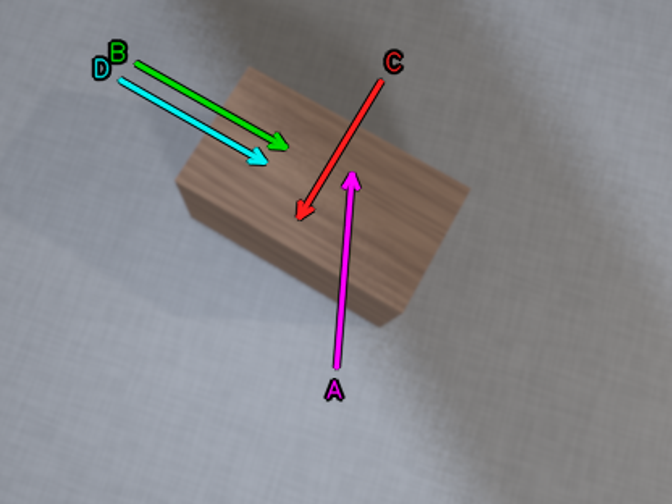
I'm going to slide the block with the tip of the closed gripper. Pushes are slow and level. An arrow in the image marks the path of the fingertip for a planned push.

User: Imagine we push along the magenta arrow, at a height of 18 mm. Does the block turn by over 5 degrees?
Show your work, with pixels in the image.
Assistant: The push goes from (336, 367) to (352, 174).
In the image, it goes mostly up.
The center of mass is at (317, 204).
The push's line passes right of the center of mass.
Pushing up, right of the center of mass, turns it counterclockwise.
Answer: Yes.
